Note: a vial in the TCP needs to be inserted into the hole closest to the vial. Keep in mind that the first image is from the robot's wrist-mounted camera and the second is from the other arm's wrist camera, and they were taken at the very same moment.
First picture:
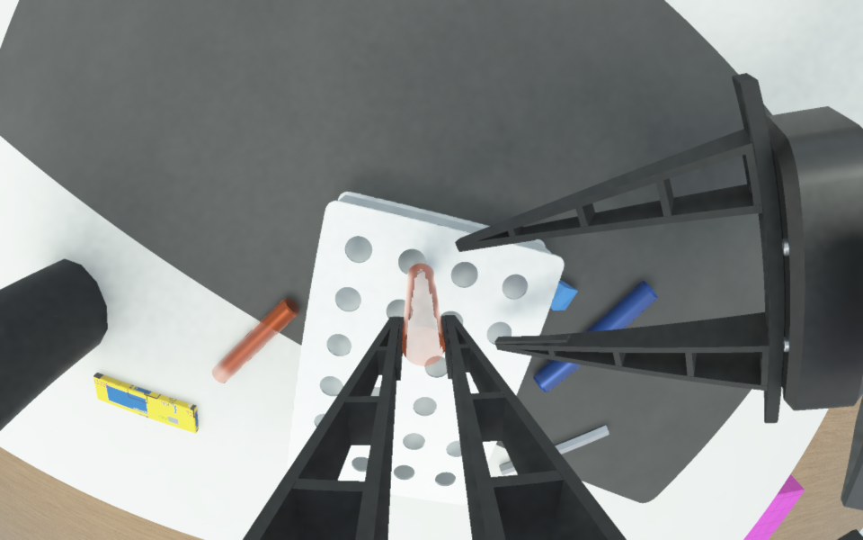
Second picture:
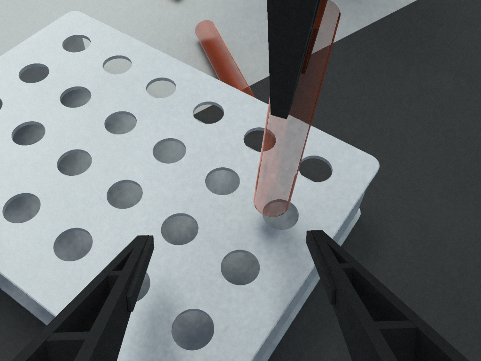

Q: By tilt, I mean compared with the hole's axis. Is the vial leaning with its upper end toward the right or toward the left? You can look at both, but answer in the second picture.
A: Its upper end is leaning toward the right.

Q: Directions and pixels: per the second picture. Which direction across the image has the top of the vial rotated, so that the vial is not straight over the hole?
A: Right

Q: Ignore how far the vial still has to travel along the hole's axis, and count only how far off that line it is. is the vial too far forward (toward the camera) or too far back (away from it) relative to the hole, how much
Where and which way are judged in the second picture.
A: too far forward, 4 mm

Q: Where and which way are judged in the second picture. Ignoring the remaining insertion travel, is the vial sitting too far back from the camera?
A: No.

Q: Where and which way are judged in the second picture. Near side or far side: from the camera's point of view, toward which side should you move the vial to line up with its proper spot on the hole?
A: Far side

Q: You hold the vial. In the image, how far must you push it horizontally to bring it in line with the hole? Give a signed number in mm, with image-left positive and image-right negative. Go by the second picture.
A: -4 mm

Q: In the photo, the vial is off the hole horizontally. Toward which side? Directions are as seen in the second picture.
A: The left side
